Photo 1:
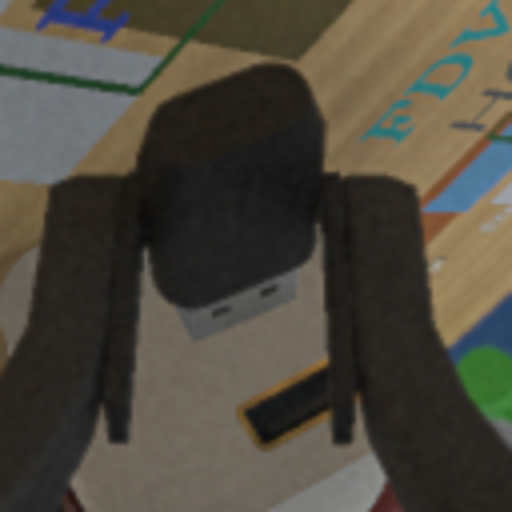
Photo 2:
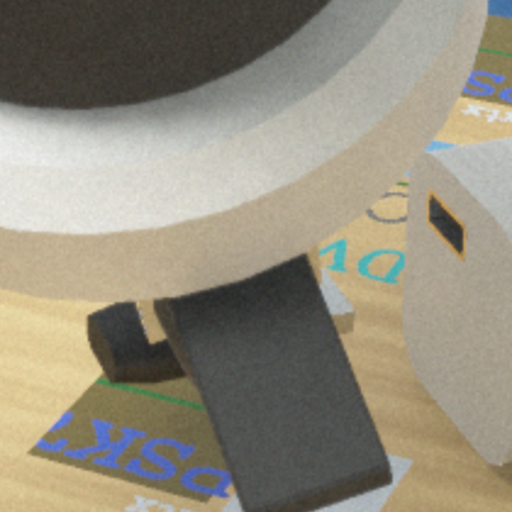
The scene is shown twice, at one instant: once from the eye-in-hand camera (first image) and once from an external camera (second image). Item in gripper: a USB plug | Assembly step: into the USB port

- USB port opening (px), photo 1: [299, 403]
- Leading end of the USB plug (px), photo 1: [236, 304]
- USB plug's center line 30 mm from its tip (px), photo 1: [232, 168]
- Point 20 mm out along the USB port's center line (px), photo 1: [308, 340]
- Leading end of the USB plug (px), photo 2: [339, 299]
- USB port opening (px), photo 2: [446, 224]
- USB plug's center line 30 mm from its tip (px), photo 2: [159, 336]
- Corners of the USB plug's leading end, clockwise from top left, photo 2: [324, 267], [355, 309], [353, 332], [322, 290]
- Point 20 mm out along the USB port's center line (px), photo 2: [330, 246]
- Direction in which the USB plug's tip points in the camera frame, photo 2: [0.93, -0.19, 0.33]
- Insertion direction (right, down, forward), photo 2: [0.93, -0.18, 0.31]
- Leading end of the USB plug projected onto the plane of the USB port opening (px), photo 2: [455, 277]
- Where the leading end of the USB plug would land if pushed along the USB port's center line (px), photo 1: [235, 371]
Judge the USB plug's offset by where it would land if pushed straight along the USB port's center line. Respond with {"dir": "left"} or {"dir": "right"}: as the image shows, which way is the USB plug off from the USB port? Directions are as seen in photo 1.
{"dir": "left"}
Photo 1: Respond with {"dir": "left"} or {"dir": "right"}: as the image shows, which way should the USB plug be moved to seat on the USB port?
{"dir": "right"}
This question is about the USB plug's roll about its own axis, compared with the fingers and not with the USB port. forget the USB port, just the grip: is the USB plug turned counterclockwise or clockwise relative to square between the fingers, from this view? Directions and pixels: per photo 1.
counterclockwise
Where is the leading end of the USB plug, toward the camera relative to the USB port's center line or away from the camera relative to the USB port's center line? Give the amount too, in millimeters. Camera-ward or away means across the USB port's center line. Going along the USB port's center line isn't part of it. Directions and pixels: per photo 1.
Away, 3.5 mm
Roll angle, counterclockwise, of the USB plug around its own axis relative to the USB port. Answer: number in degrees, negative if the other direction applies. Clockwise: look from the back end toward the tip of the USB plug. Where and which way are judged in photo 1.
-5.0
